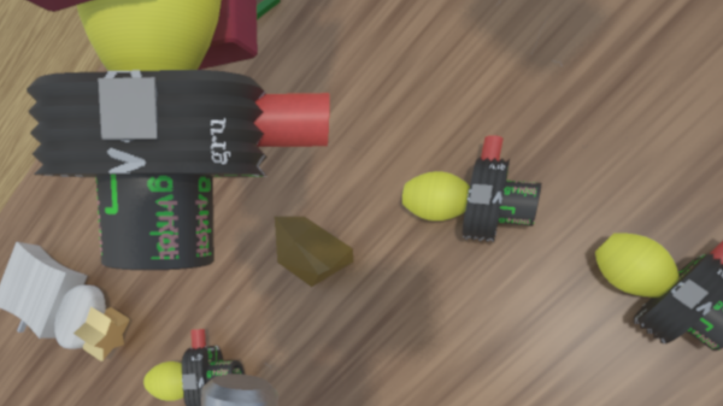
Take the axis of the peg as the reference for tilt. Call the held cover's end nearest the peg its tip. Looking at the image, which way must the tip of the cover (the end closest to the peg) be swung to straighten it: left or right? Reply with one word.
left

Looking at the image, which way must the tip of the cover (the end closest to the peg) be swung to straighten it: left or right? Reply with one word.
left

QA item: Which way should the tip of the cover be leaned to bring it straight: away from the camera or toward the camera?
The tip should be leaned 3° toward the camera.

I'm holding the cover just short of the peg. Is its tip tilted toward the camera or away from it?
Away from the camera.

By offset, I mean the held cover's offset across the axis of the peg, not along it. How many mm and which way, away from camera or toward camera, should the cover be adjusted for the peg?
1.2 mm toward the camera.

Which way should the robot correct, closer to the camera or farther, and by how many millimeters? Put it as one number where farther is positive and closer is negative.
-1.2 mm

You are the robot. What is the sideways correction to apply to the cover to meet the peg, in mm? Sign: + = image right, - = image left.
+15.3 mm
